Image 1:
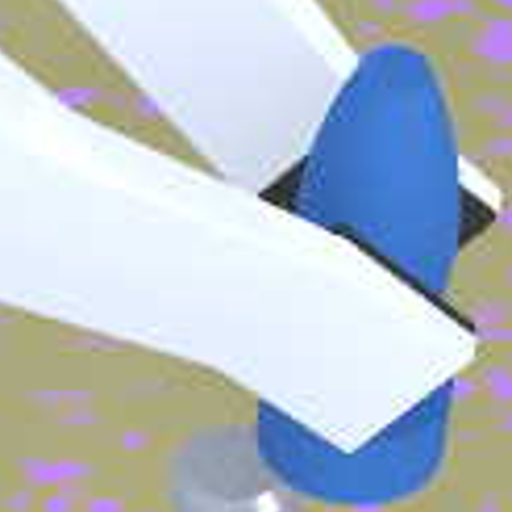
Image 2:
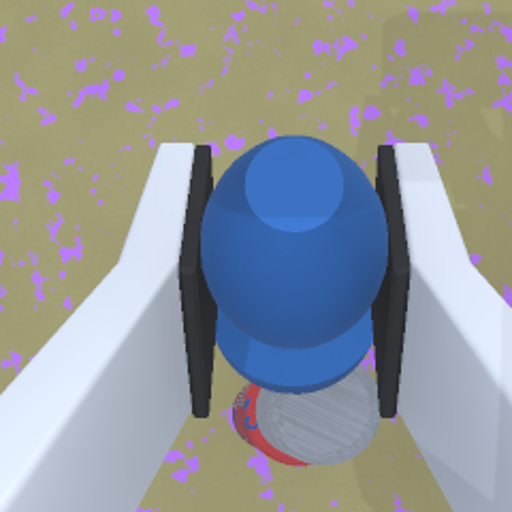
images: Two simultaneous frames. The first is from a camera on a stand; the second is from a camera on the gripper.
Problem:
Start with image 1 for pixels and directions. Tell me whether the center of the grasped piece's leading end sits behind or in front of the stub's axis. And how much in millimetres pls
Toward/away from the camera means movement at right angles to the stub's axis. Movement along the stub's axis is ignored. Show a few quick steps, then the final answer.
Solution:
Leading end at x=350, y=440, stub at x=236, y=463
Gap along the axis ≈ 1.3 mm
Pushed straight on, it lands at x=350, y=447
Its miss has a component of 15.3 px away from the viewer
Scale that way ≈ 6.09 px/mm
Offset = 15.3 / 6.09 = 2.5 mm
=> 2.5 mm behind

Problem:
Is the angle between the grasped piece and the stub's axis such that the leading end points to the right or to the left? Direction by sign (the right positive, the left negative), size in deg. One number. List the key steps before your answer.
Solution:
Leading end at x=350, y=440
50 mm back along its center line: x=388, y=124
If it were straight, that would be at x=353, y=143
The difference has a component of 35.7 px to the right
At about 8.68 px/mm, that's 35.7 / 8.68 = 4.1 mm
Its back end leans asin(4.1 / 50) = 5° that way, so its leading end points to the left
=> -5

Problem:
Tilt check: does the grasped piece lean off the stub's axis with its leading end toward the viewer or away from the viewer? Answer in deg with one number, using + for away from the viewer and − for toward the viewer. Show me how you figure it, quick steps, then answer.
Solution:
Leading end at x=350, y=440
50 mm back along its center line: x=388, y=124
If it were straight, that would be at x=353, y=143
The difference has a component of 20.4 px away from the viewer
At about 6.07 px/mm, that's 20.4 / 6.07 = 3.4 mm
Its back end leans asin(3.4 / 50) = 4° that way, so its leading end points toward the viewer
=> -4

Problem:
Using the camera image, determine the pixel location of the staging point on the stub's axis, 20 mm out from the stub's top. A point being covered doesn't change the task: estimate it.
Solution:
x=234, y=349

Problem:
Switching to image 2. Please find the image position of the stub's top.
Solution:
x=326, y=408

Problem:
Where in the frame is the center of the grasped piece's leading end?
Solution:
x=294, y=311

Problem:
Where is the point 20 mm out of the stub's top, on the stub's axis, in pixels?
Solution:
x=344, y=406

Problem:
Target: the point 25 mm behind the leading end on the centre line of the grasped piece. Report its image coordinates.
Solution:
x=294, y=272

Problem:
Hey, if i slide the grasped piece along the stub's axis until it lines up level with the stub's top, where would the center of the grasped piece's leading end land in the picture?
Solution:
x=293, y=312
